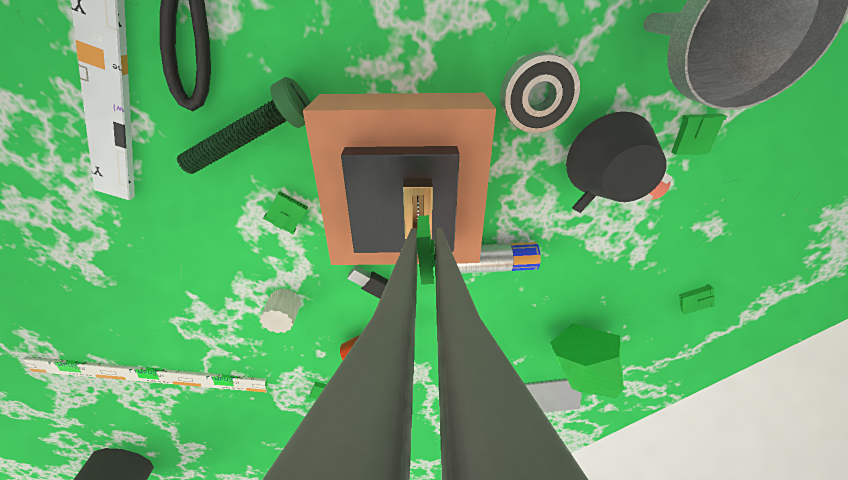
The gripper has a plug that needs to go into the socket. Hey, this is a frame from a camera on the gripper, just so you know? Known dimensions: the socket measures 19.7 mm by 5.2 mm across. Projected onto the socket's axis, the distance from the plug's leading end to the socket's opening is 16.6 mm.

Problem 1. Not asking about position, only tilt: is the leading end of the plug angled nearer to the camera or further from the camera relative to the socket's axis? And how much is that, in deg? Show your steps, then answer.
If it were straight, the plug would be seen about 33° from end-on
It's seen about 27° from end-on
Its back end leans 33 - 27 = 6° nearer to the camera, so its leading end points further from the camera
Answer: further, 6°
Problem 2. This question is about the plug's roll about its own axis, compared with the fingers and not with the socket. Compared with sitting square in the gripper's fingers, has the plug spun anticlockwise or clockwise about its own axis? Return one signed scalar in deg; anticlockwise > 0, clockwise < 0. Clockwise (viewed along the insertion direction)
5
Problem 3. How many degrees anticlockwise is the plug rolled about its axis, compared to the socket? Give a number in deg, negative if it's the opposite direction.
5
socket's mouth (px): (418, 214)
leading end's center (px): (425, 235)
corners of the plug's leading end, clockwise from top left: (417, 215), (428, 214), (432, 254), (422, 255)
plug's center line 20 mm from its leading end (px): (425, 259)
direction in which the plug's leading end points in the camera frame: [0.02, -0.47, 0.88]
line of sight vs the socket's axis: 30°
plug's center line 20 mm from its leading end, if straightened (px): (426, 264)
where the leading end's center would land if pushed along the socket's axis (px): (424, 216)
